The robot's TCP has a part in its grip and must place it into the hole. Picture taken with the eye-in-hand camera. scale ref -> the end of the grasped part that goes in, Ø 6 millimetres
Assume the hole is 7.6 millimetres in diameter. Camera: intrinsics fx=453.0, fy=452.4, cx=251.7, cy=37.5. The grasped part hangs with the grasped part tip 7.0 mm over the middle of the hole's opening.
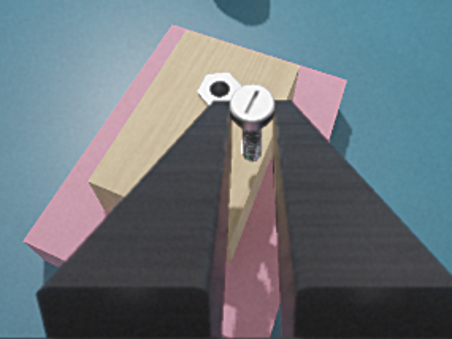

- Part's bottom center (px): (252, 153)
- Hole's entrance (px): (219, 89)
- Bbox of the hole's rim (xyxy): [208, 80, 230, 98]
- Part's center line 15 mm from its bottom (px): (252, 128)
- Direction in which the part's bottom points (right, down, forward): [0.00, 0.65, 0.76]
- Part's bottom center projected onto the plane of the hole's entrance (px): (251, 163)
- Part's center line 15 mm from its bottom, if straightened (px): (254, 128)

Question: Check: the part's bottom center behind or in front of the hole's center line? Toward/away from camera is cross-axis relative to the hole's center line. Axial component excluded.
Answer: In front

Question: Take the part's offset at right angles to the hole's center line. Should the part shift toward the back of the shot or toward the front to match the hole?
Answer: Toward the back
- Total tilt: 2 degrees
